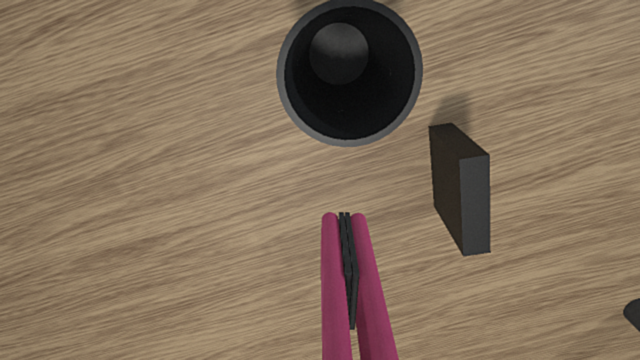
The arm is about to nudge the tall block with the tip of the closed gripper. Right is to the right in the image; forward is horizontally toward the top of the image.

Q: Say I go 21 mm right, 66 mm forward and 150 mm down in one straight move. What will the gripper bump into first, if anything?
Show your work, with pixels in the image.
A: Path of the gripper's tip: (342, 235) to (366, 4)
Height above the table: 172 mm to 22 mm
After 122 mm, a finger hits the cup at (374, 24).
Answer: The cup
